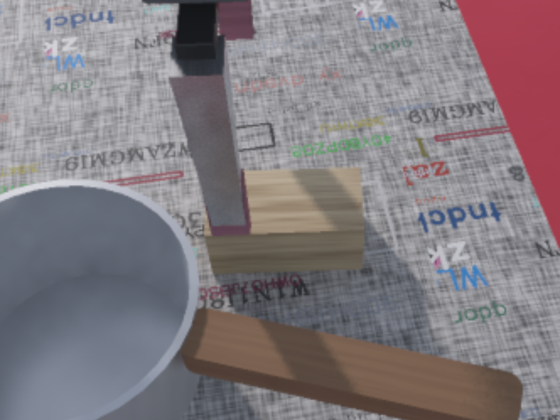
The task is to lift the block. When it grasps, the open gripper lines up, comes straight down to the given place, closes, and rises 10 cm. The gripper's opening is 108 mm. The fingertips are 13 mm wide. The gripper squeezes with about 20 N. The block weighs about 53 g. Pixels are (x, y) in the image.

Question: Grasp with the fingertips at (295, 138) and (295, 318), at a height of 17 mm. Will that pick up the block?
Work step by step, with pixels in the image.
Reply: Way in: clear.
The fingers overlap it by 15 mm from their tips.
Width at the pads: 36 mm
Once gripped, the pads press on it head-on.
Weight: about 53 g
Center of mass: (285, 221), 5 mm horizontally from the middle of where it's gripped
The pads can hold that.
Answer: Yes
